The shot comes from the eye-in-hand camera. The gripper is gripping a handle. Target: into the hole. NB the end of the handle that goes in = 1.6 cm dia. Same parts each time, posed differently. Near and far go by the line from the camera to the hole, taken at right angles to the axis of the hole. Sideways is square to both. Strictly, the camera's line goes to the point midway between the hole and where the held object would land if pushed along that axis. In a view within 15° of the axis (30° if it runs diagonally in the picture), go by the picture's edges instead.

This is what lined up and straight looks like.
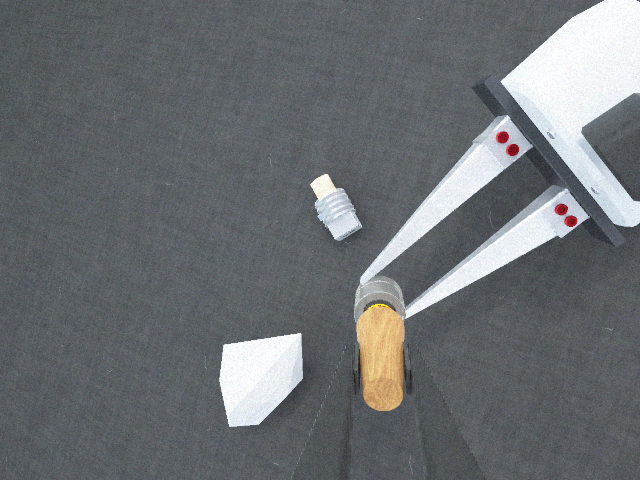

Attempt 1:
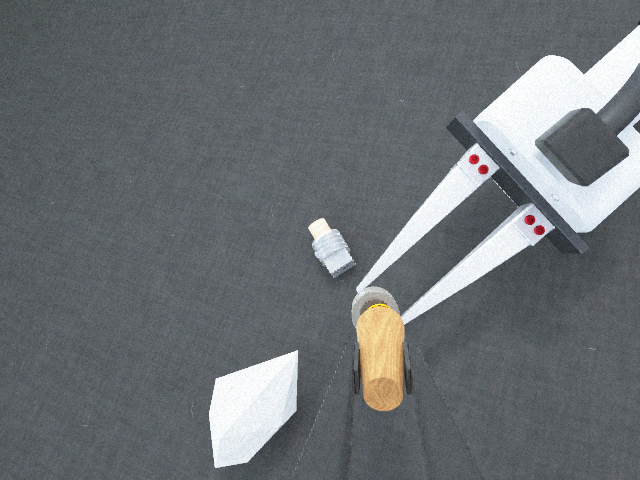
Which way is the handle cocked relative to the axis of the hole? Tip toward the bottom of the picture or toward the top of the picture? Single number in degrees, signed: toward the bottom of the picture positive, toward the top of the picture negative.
-17
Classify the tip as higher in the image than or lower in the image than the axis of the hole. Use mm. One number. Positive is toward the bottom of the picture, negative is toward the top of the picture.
-2.2
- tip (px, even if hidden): (379, 316)

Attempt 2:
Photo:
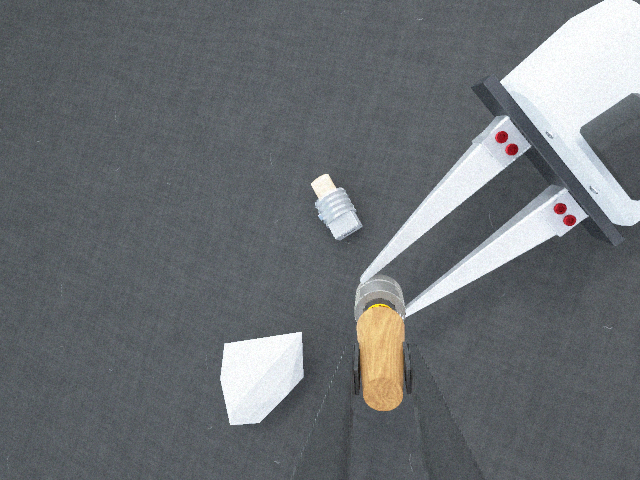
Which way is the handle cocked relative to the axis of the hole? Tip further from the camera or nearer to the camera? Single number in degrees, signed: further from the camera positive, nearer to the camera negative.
0
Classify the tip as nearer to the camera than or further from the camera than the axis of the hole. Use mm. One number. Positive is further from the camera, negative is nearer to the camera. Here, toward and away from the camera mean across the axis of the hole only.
0.0
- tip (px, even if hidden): (380, 316)

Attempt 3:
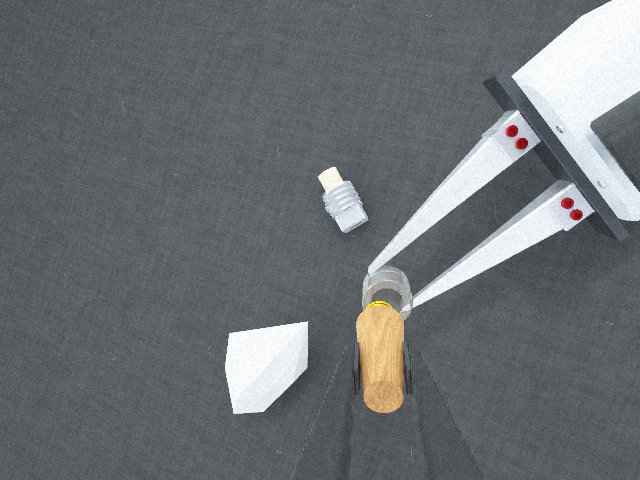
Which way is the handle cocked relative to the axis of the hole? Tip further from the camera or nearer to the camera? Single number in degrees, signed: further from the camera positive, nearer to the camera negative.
-3
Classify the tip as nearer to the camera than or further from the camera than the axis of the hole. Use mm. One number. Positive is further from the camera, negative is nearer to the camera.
1.9
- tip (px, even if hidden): (379, 313)

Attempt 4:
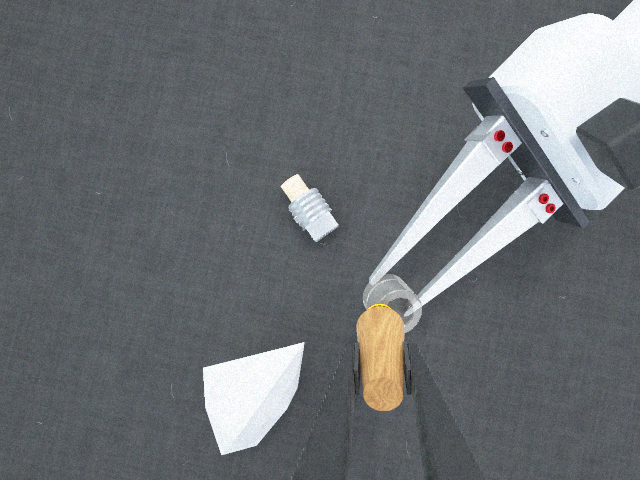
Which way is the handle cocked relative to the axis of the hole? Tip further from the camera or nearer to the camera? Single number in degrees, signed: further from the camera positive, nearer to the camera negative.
10
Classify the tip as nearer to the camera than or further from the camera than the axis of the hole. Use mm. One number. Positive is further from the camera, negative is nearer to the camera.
-6.5
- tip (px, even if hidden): (379, 316)
